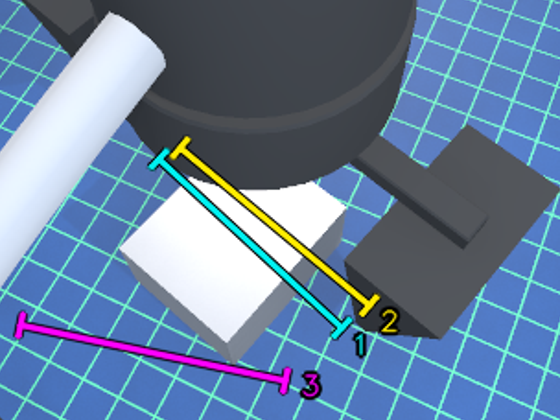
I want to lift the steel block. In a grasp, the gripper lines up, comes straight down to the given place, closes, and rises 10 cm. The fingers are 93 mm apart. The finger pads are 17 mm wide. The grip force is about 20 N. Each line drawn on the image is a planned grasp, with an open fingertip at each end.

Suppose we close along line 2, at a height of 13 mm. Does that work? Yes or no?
Yes
